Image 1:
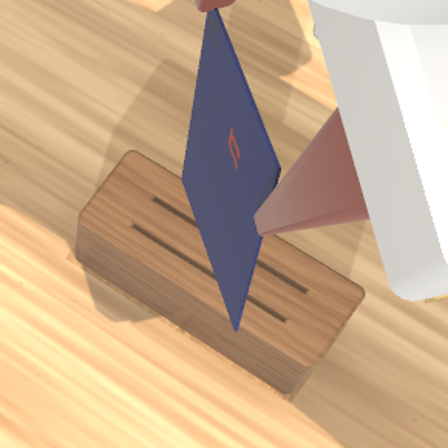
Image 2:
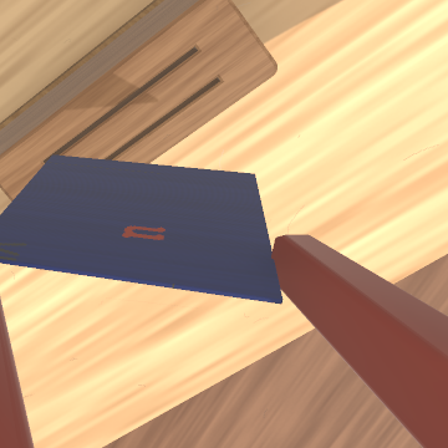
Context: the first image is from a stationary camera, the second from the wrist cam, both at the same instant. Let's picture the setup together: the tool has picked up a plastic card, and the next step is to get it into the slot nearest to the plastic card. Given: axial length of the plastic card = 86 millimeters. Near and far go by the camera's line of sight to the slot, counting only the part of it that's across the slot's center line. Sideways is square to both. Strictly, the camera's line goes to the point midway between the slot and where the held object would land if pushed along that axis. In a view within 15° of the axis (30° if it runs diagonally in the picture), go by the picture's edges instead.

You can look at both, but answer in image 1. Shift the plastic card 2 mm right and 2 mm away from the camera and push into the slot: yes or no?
No. Tilt the plastic card's back end 5 degrees right and 11 degrees towards the camera, pivoting on its leading end. Twist it 41 degrees counterclockwise, as seen from its back end. Then make that move, and push it straight in.
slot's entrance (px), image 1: x=207, y=270
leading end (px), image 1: x=208, y=252
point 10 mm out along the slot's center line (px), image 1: x=211, y=261
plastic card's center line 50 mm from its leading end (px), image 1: x=227, y=160
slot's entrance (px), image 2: x=139, y=137
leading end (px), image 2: x=149, y=165
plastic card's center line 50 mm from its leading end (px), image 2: x=132, y=217
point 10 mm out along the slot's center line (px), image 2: x=143, y=145
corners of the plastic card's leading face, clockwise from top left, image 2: x=57, y=154, x=249, y=172, x=248, y=176, x=57, y=158
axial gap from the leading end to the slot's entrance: 21 mm
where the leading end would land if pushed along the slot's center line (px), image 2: x=140, y=145
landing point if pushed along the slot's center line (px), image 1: x=200, y=273
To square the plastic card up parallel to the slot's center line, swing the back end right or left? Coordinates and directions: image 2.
right
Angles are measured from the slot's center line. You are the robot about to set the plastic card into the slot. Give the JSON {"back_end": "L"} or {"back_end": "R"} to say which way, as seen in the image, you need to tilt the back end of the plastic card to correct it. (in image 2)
{"back_end": "R"}
